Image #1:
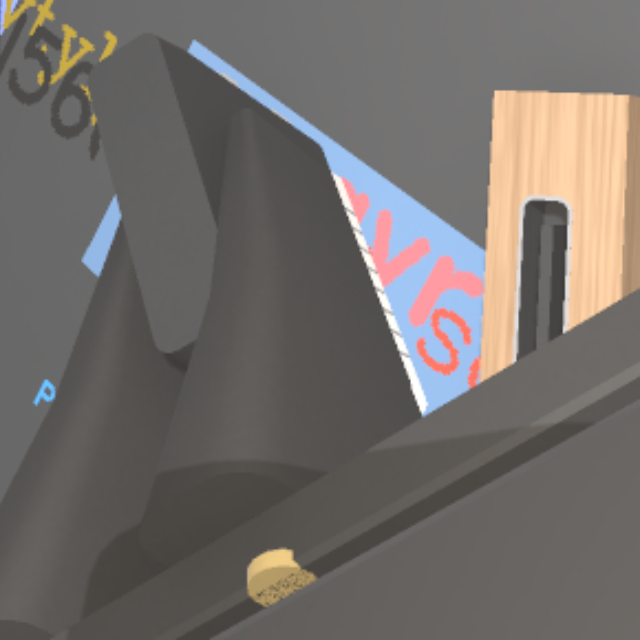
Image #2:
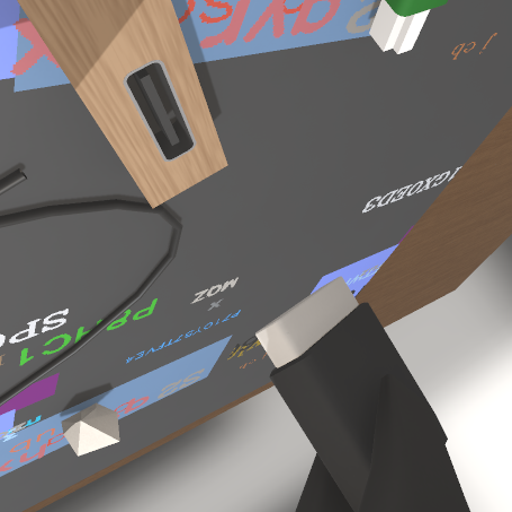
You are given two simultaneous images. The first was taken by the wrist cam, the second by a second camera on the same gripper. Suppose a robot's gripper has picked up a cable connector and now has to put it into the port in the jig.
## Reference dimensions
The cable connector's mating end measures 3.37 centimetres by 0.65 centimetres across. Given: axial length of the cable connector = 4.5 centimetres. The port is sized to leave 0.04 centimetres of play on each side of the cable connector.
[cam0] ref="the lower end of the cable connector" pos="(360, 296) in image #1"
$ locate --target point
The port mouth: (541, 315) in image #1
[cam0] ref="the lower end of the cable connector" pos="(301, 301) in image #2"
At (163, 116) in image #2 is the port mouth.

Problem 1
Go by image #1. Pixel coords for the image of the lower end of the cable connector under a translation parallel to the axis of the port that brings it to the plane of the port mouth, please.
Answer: (526, 284)
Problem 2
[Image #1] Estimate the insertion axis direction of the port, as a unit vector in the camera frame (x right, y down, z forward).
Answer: [0.57, 0.14, 0.81]
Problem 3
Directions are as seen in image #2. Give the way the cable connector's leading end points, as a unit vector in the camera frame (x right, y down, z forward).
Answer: [-0.51, -0.85, -0.11]
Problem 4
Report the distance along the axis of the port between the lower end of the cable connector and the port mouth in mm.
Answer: 48.9 mm
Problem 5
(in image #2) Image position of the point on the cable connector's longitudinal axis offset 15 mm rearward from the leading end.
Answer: (339, 363)
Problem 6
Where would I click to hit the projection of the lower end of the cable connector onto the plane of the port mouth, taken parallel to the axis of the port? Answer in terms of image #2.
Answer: (178, 120)
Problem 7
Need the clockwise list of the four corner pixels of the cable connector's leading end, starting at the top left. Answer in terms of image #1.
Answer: (299, 196), (339, 172), (430, 410), (384, 435)
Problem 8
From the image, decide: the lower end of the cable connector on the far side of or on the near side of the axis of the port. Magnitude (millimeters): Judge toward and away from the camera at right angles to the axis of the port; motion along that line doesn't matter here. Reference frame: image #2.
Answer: 4.6 mm to the far side
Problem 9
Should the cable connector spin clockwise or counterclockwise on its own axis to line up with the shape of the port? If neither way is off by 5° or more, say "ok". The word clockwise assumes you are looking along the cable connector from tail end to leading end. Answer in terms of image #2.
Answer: Clockwise
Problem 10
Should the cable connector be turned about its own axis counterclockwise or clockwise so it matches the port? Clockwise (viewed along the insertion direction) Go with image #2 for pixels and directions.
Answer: Clockwise
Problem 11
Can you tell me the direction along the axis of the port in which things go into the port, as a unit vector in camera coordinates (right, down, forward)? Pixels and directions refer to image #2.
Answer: [-0.57, -0.80, 0.17]
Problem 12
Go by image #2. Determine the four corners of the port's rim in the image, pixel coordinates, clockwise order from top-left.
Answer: (124, 77), (158, 59), (194, 146), (167, 161)
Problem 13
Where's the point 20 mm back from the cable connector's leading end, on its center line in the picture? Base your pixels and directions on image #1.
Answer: (279, 251)
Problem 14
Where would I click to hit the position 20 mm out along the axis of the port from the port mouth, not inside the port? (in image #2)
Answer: (213, 189)
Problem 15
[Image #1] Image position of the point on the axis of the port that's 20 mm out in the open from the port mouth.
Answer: (481, 322)
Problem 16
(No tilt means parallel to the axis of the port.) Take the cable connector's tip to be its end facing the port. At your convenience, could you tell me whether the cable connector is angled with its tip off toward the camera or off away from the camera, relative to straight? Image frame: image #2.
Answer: Toward
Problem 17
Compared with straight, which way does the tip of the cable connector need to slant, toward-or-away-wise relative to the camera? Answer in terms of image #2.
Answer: Away from the camera
